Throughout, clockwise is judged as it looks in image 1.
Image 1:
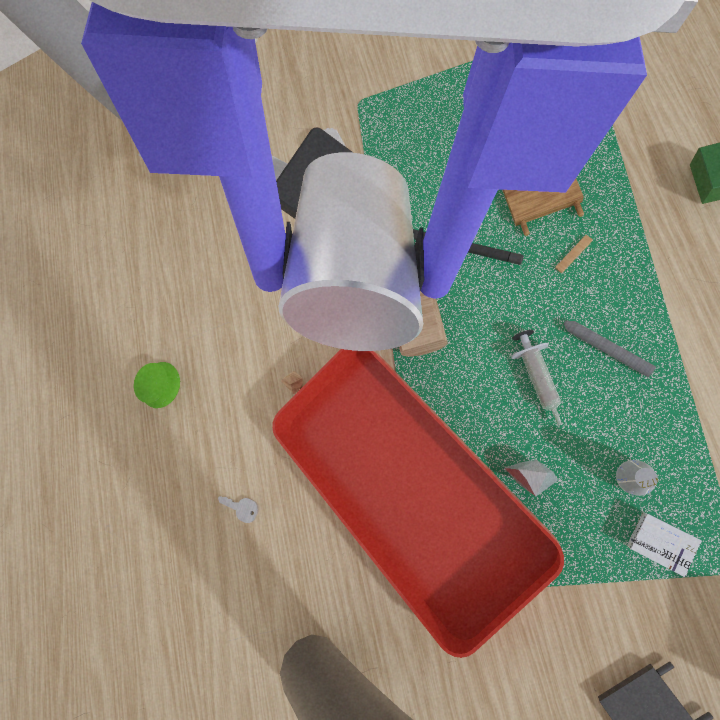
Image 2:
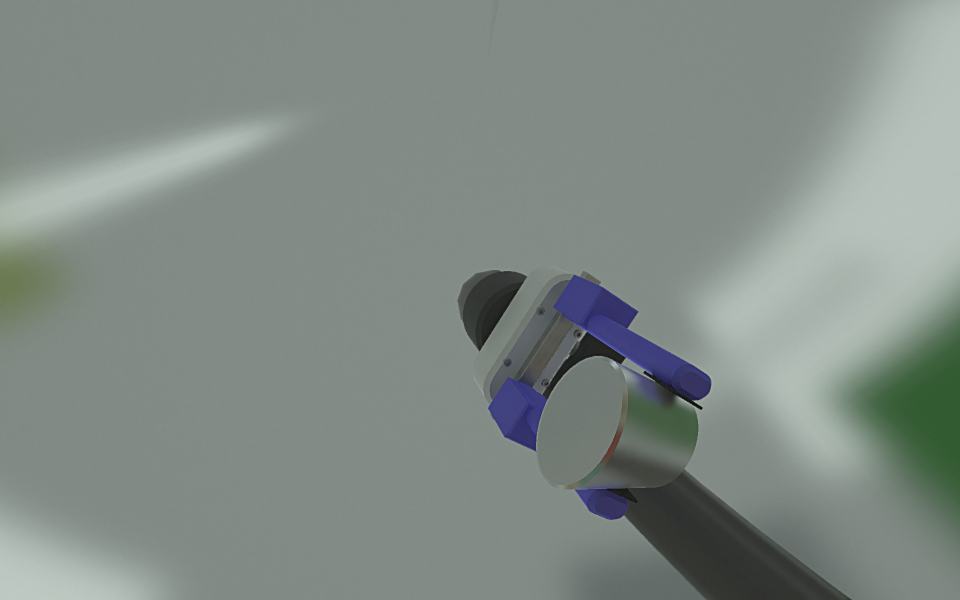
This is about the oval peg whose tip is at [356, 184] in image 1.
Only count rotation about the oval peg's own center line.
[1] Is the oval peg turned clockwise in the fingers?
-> yes

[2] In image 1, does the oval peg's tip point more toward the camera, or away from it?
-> away

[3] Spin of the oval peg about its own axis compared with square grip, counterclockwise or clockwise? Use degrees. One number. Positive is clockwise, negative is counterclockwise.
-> 9.2

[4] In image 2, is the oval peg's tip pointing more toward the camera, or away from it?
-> toward
